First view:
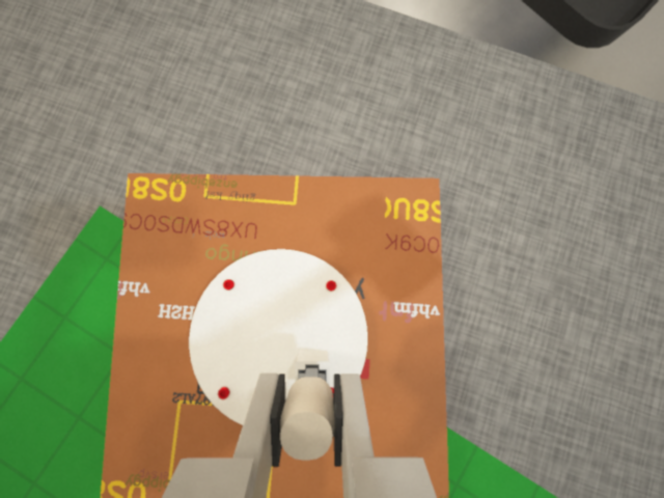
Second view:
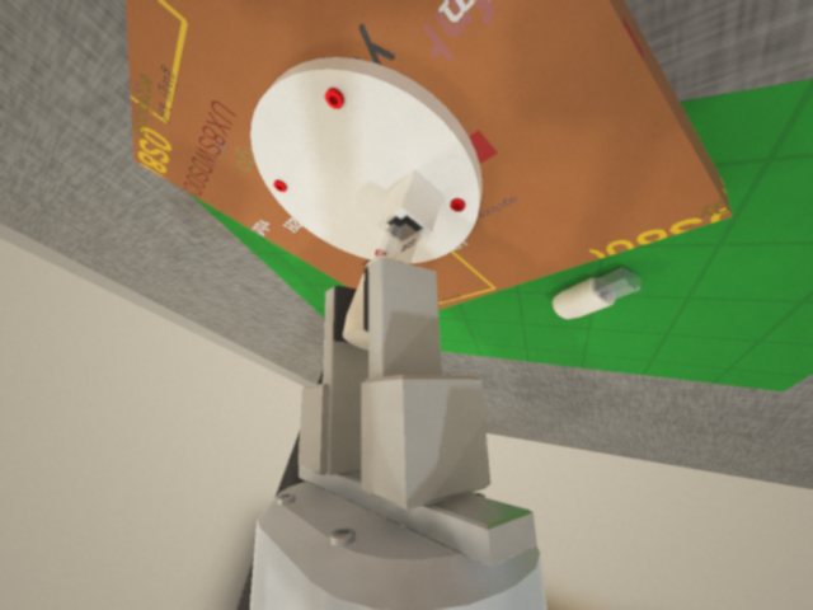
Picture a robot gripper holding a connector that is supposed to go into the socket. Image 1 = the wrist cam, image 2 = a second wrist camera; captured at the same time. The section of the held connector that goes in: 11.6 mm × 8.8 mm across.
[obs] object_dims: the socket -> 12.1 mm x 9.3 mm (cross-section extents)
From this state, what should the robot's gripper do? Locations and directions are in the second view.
It's lined up and straight, so slide it straight in.
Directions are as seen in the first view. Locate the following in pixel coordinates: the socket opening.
(312, 378)
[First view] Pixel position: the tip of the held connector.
(311, 381)
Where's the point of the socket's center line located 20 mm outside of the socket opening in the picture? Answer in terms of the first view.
(309, 398)
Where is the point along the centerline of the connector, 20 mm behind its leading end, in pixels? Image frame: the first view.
(309, 402)
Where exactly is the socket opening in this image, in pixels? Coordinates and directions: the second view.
(404, 229)
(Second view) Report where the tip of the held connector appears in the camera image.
(402, 235)
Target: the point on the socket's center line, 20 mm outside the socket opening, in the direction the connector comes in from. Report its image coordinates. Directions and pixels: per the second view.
(388, 275)
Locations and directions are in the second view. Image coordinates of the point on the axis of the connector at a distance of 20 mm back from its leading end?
(386, 282)
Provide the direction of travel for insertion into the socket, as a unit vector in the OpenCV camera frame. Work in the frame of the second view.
[0.26, -0.85, 0.45]
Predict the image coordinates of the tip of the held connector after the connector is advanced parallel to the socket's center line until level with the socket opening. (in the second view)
(404, 229)
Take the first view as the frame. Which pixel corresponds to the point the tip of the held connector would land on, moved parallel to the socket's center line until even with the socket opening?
(312, 379)
